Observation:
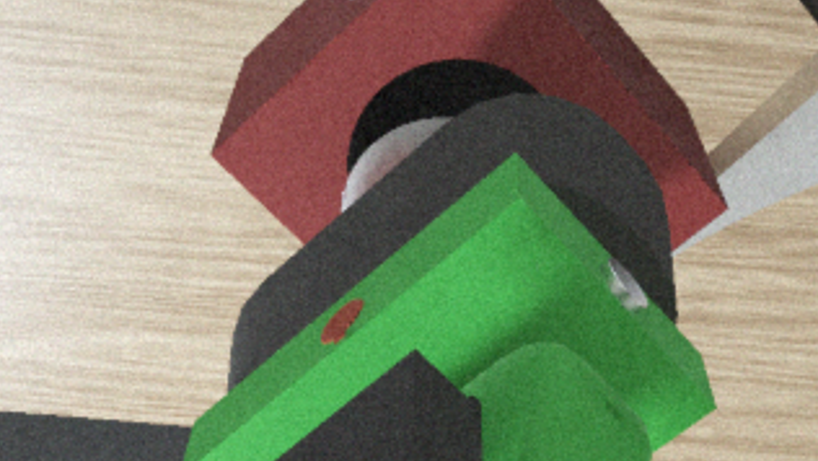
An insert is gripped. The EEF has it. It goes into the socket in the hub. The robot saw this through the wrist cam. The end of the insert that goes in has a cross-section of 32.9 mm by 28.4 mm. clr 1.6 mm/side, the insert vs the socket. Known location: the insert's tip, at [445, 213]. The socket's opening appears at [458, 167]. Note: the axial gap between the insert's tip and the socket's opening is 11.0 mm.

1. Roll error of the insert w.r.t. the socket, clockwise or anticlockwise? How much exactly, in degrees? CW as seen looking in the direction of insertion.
0°

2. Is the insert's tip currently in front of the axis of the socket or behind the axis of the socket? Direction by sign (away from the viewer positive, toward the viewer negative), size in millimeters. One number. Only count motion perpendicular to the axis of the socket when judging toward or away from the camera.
2.1
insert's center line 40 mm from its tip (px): [444, 358]
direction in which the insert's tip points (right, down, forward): [-0.01, -0.55, 0.83]
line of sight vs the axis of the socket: 22°
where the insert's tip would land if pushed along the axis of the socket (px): [445, 181]
